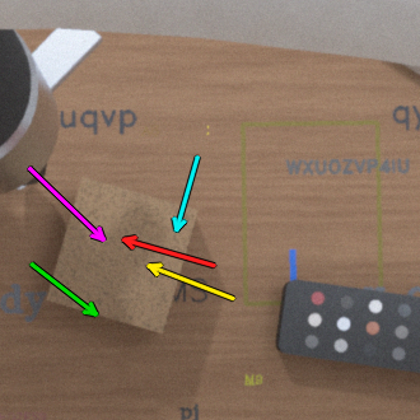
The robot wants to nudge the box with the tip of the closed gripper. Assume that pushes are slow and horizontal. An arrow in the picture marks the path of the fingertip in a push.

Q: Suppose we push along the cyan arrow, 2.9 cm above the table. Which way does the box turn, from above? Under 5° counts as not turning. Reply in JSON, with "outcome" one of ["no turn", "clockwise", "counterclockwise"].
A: {"outcome": "clockwise"}
